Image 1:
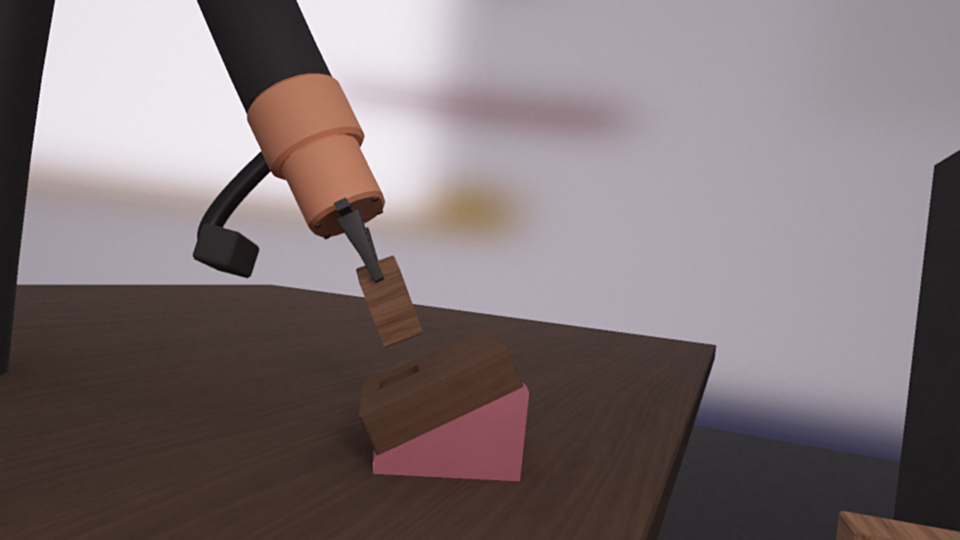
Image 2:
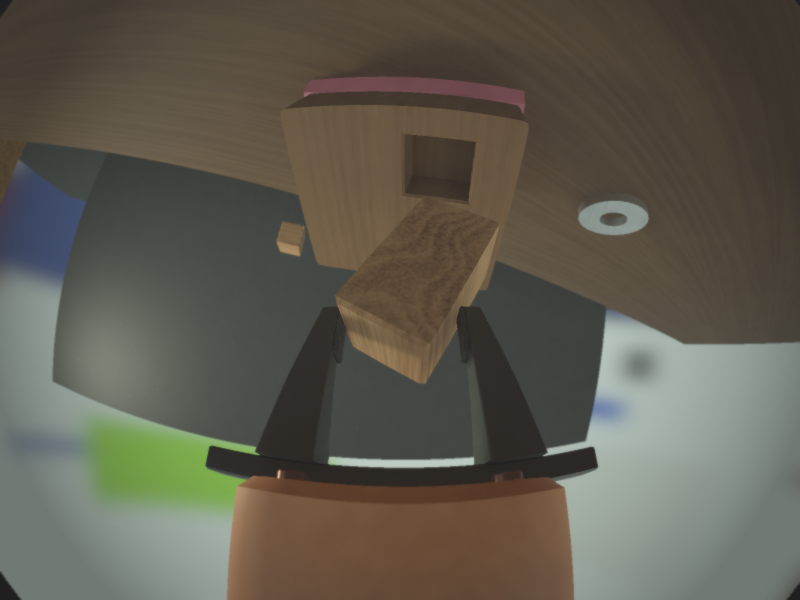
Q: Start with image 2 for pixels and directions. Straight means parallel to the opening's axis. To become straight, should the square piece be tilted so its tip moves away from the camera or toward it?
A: It should be tilted so its tip moves away from the camera.

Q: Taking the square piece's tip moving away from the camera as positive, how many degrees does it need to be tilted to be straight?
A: 5°

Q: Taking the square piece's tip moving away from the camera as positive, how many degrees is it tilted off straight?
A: -5°

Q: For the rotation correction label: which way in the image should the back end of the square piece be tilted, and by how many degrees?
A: Right, 19°

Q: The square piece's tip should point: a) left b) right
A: a

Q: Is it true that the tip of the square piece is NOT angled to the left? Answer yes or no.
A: yes

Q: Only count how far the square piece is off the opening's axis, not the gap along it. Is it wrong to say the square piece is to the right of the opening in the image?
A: No

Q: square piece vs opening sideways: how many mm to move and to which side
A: 12.2 mm, left

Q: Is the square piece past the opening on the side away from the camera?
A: Yes
